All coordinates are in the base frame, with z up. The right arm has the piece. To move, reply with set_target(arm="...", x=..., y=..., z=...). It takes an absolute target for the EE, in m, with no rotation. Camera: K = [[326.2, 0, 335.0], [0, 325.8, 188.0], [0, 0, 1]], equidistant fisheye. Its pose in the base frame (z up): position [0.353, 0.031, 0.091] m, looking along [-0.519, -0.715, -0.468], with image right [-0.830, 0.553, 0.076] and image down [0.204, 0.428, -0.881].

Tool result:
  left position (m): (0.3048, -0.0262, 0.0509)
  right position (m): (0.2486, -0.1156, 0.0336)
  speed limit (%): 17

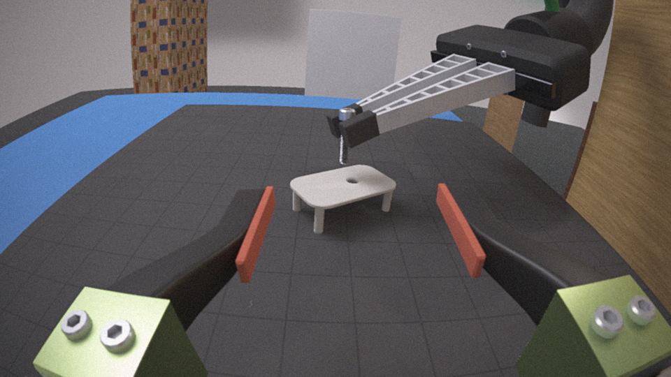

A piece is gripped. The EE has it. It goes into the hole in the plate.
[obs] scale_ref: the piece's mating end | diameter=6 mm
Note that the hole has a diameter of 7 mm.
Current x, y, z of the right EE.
(0.2486, -0.1156, 0.0336)
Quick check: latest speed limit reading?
17%
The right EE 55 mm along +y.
set_target(arm="right", x=0.2486, y=-0.0606, z=0.0336)
